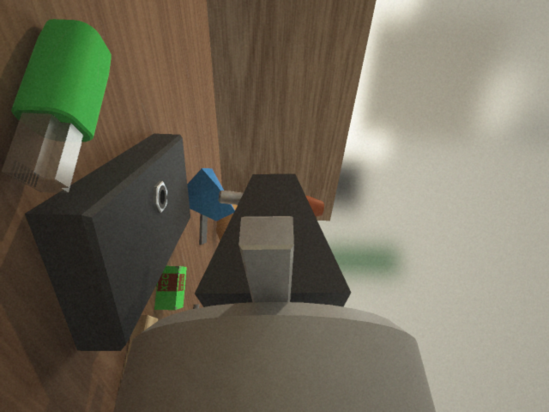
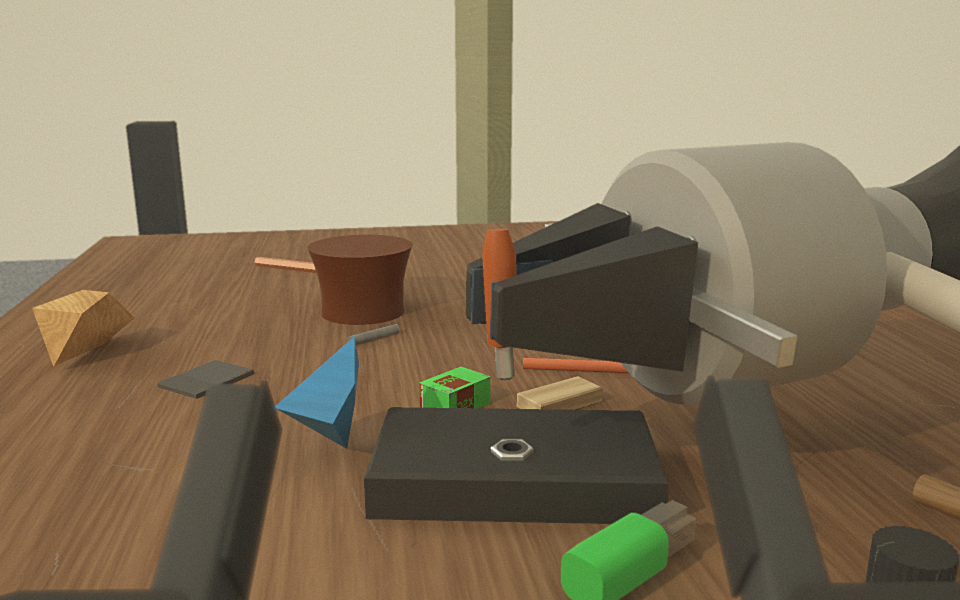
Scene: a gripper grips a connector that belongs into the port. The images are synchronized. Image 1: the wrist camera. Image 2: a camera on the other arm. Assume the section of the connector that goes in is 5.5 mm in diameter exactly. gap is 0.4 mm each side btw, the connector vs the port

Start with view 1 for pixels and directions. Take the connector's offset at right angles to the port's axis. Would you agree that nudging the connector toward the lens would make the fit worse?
No

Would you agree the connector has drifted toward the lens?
No

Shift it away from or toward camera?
Toward

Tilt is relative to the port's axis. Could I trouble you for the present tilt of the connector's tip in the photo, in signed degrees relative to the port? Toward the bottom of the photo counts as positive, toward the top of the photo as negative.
-5°

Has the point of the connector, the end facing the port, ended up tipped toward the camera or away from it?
Toward the camera

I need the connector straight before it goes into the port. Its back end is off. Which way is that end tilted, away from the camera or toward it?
Away from the camera.

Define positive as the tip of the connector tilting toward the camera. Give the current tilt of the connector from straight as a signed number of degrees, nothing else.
6

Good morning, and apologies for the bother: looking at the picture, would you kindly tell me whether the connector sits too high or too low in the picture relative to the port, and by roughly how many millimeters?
Too high, by 1 mm

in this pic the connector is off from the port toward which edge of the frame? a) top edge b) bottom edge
a

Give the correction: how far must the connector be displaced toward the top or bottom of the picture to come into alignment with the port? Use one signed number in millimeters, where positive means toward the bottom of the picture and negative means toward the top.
+1 mm
